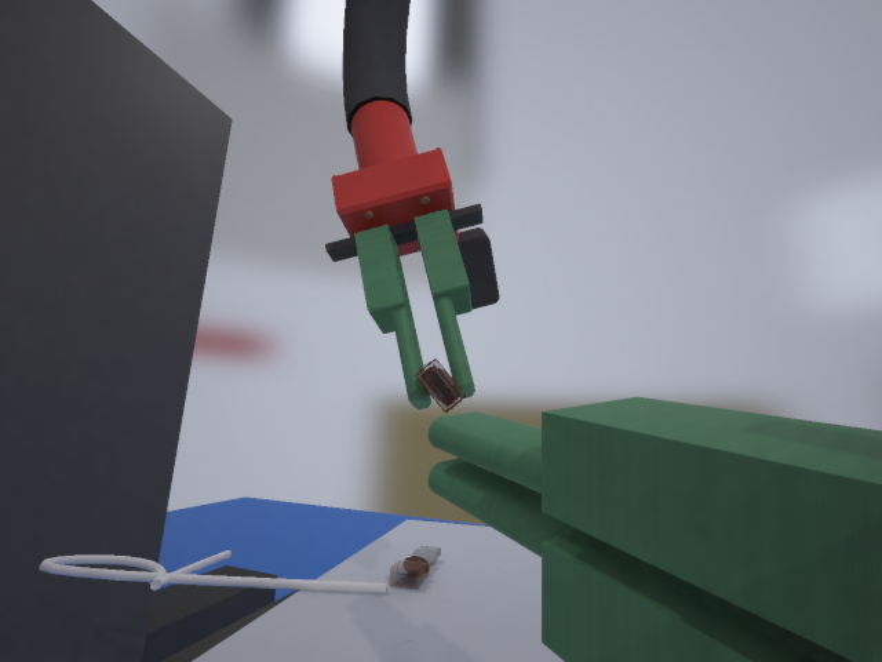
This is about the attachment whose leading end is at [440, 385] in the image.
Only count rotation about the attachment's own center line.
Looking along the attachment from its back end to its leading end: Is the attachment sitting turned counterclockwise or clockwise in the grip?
Clockwise
